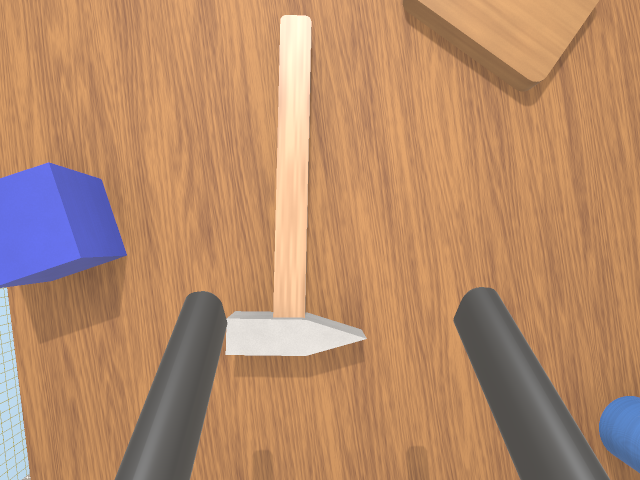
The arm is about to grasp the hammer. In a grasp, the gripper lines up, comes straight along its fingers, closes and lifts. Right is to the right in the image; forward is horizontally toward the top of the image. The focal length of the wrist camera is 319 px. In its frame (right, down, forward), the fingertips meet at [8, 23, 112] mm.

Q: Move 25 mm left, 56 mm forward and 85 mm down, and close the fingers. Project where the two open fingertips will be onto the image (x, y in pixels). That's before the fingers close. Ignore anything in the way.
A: [223, 189] and [354, 188]

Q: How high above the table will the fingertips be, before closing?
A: 29 mm

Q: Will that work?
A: No

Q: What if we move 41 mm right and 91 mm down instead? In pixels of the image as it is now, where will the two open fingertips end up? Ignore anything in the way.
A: [329, 280] and [455, 278]

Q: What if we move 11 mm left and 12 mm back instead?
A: [192, 344] and [423, 340]

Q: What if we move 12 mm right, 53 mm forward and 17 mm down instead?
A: [266, 167] and [464, 166]

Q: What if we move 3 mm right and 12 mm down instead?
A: [242, 302] and [449, 299]

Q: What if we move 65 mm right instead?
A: [410, 307] and [634, 304]

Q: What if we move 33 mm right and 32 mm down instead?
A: [318, 294] and [495, 291]

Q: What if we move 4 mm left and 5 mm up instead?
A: [209, 311] and [450, 307]

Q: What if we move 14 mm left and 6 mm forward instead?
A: [185, 291] and [416, 287]
